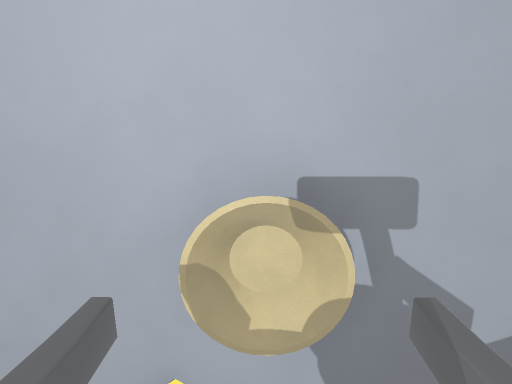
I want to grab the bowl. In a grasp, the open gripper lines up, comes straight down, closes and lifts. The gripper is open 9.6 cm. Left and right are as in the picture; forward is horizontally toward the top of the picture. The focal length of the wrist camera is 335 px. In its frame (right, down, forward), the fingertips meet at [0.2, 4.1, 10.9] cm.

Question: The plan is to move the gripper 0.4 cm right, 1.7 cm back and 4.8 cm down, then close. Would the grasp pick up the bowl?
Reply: No

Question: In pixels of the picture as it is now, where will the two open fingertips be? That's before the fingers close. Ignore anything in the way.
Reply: [168, 288] and [370, 288]

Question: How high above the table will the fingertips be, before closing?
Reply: 3.8 cm

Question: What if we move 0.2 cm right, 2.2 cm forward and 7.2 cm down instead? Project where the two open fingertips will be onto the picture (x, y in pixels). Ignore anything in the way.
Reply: [173, 196] and [359, 195]
